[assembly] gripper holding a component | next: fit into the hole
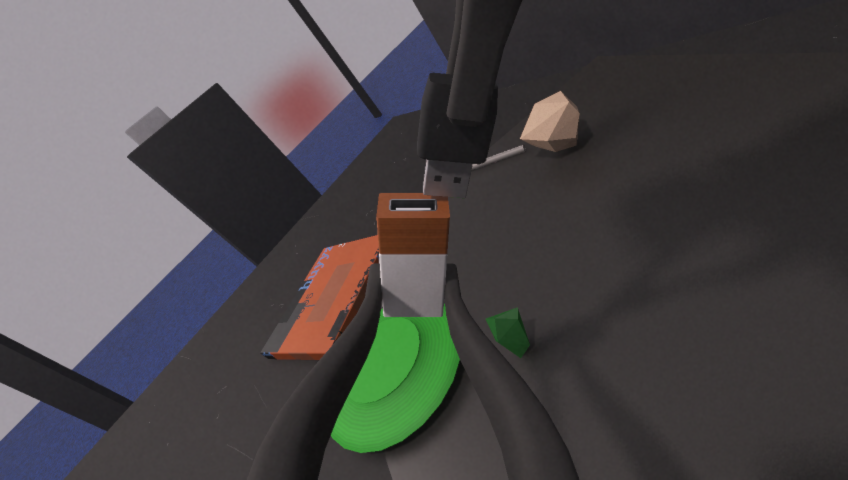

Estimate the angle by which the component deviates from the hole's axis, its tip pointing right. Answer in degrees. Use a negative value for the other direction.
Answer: -5.7
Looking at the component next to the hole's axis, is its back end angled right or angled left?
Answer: right
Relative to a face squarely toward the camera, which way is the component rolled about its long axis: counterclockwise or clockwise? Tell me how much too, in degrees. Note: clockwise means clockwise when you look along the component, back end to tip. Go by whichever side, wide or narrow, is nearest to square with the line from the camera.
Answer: counterclockwise, 8.5°
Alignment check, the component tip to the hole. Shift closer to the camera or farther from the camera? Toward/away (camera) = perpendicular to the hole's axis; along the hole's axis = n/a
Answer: closer
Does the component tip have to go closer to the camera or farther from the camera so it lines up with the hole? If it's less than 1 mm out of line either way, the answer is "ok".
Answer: closer
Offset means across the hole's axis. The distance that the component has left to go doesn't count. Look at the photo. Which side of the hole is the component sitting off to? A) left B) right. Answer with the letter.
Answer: B
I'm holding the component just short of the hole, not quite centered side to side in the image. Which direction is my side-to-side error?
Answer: Rightward.
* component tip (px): [444, 193]
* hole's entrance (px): [413, 204]
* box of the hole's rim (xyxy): [390, 199, 436, 210]
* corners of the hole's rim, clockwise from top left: [391, 199], [435, 199], [436, 210], [390, 210]
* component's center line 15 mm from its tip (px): [452, 143]
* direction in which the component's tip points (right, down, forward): [-0.10, 0.79, 0.60]
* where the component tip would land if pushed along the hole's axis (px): [443, 198]
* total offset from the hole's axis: 9 mm
